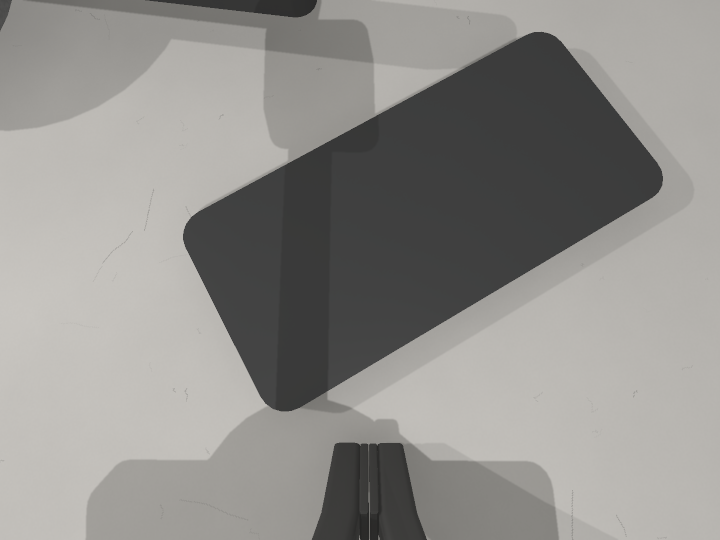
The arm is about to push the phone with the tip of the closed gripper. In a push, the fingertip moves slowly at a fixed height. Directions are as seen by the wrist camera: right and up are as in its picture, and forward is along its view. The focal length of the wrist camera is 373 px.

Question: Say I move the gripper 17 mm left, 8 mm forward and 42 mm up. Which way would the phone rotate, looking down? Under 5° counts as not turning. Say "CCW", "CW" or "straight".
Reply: CW

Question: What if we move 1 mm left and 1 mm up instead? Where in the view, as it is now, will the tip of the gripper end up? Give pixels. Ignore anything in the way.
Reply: (364, 453)

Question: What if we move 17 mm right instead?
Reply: (421, 457)

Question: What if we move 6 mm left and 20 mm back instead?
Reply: (347, 494)

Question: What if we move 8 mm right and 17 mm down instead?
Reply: (394, 511)
